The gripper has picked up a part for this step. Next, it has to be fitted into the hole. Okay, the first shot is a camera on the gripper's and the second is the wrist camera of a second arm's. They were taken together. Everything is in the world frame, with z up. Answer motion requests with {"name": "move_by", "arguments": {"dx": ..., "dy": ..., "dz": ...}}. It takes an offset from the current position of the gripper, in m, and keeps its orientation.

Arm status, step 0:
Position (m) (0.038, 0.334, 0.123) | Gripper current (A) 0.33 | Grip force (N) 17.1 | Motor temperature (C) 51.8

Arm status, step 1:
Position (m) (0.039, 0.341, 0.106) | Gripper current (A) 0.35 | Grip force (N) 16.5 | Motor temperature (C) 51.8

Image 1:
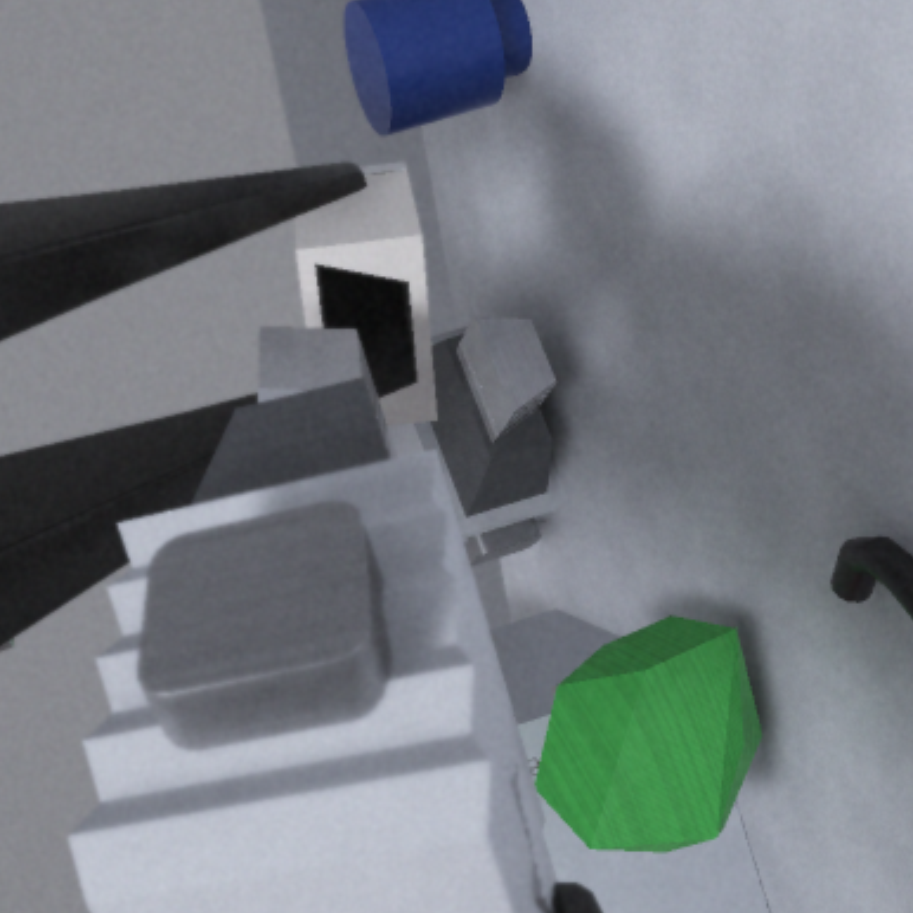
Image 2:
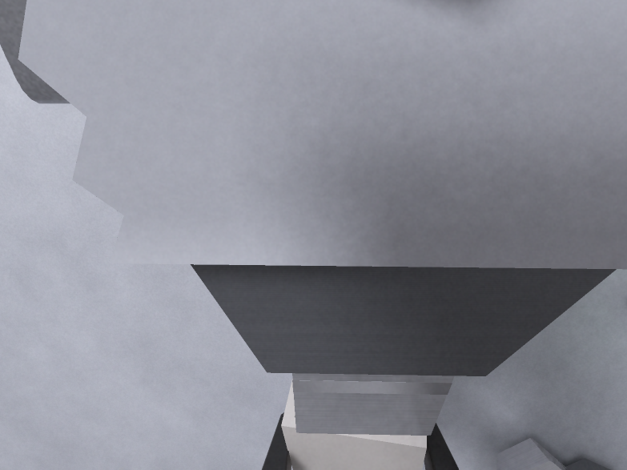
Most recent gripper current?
0.35 A
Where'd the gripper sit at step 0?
(0.038, 0.334, 0.123)
